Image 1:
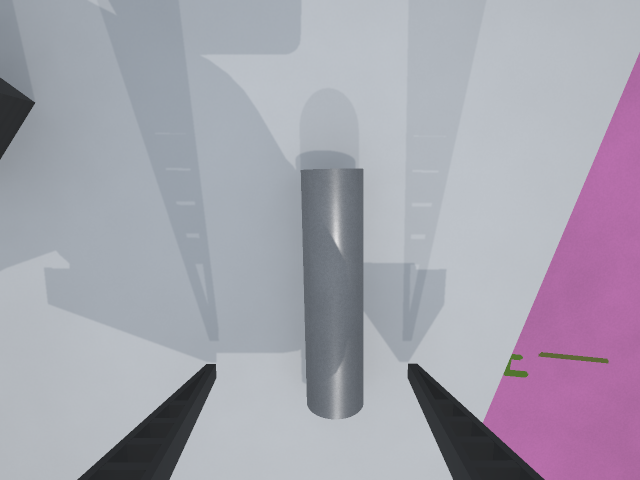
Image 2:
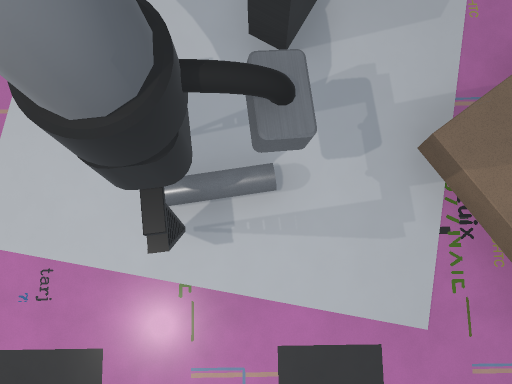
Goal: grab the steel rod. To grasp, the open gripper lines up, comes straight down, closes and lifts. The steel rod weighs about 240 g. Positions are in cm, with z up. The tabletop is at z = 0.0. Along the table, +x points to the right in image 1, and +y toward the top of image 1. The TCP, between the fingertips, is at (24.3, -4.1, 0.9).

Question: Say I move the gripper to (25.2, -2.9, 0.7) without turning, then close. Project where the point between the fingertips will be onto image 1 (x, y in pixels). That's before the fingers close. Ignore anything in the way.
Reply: (334, 339)

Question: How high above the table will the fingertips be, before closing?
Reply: 0.7 cm

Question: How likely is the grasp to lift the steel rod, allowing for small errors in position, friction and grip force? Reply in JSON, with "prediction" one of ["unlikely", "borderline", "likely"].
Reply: {"prediction": "likely"}
